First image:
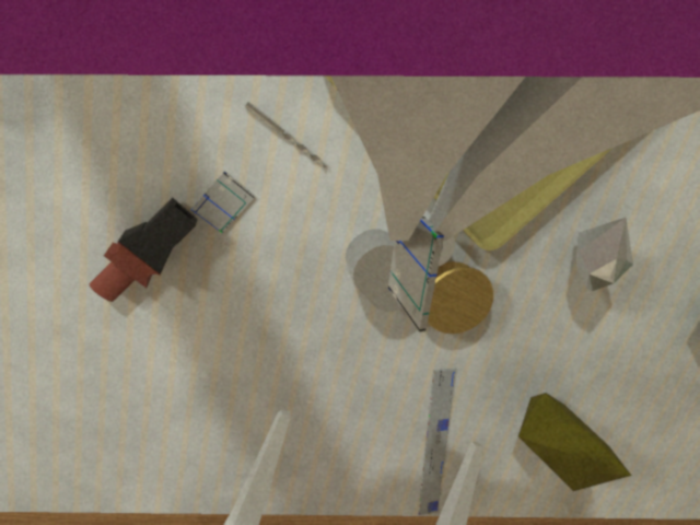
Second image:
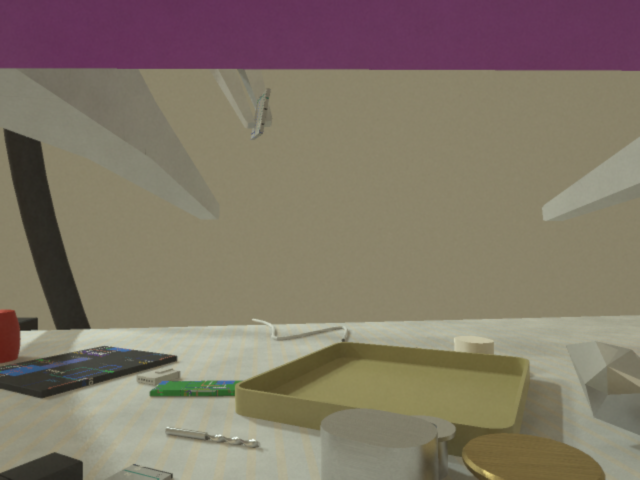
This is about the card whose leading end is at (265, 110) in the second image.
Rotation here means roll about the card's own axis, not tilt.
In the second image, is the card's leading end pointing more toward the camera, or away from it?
Toward

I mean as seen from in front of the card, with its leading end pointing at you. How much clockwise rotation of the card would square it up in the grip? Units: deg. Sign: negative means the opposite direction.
-19

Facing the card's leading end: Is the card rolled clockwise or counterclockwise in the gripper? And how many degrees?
Clockwise, 19 degrees

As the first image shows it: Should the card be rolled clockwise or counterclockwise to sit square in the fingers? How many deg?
Clockwise, 19 degrees
